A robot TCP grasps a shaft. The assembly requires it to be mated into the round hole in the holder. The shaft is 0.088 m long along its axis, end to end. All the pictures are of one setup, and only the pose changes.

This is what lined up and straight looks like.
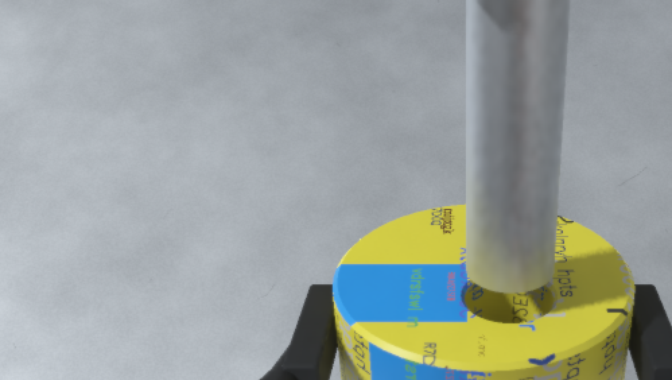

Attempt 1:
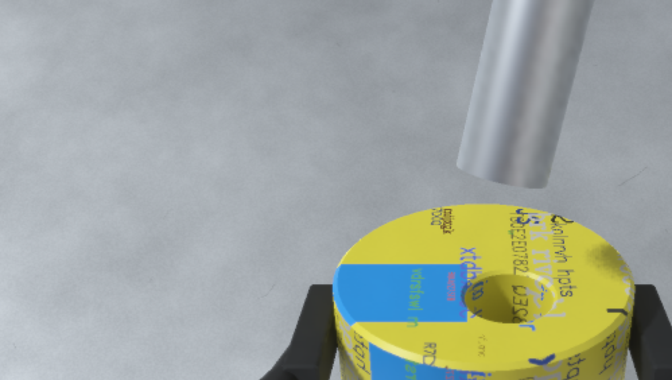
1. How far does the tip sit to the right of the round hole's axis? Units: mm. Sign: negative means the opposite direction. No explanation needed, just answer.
-1.8

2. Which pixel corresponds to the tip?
(501, 174)

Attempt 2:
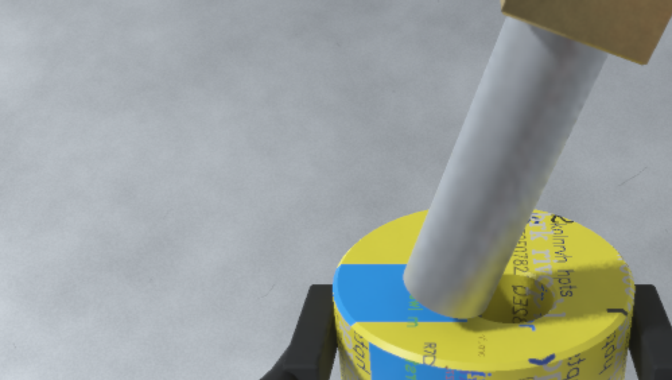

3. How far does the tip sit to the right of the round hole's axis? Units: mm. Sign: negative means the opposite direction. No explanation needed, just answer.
-10.6

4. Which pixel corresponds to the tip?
(446, 287)

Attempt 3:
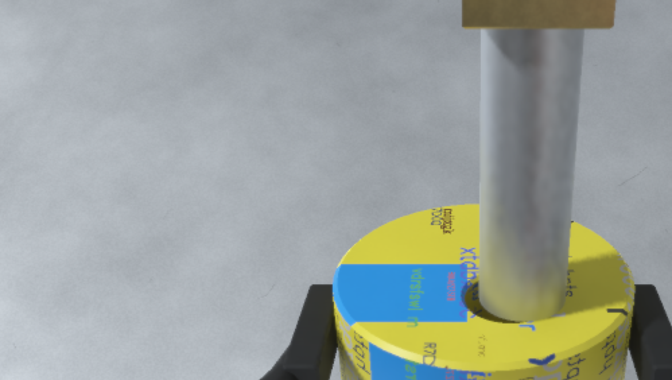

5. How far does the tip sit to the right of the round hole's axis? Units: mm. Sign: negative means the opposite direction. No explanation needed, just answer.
+2.2

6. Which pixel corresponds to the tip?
(522, 296)

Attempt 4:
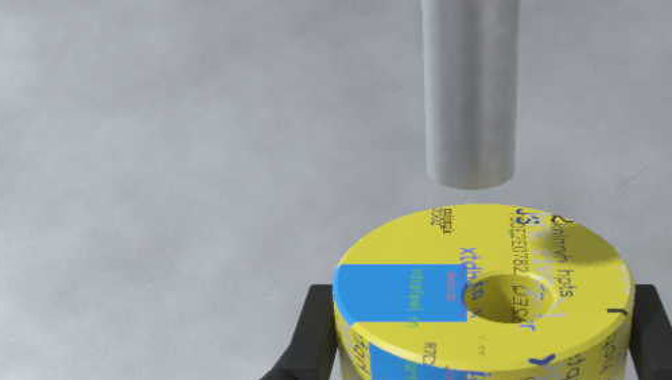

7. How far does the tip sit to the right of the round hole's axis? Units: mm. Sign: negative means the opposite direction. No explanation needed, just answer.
-6.9

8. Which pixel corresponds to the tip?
(470, 169)

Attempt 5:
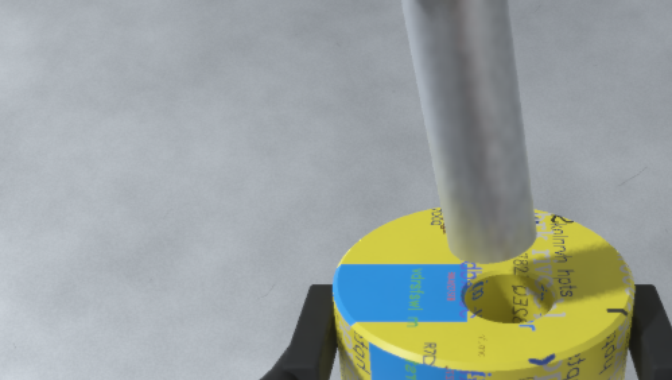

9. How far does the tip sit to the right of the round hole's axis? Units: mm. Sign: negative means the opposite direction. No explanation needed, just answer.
-3.1

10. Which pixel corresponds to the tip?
(492, 237)
